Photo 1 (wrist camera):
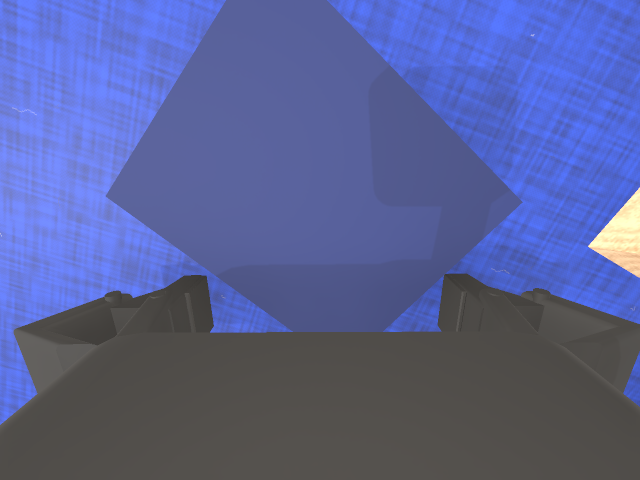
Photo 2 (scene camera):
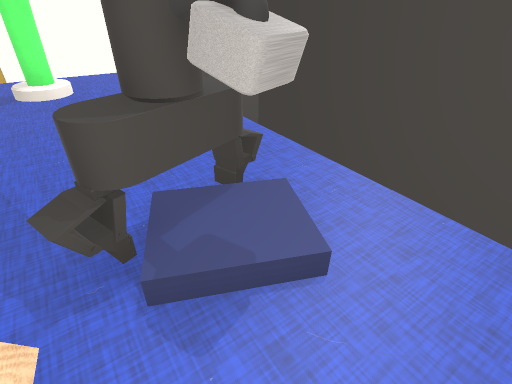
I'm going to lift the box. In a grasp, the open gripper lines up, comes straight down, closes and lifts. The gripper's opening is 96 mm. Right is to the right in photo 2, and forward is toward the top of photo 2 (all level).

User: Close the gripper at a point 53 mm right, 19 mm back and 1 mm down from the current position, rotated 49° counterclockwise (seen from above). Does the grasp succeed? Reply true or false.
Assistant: true
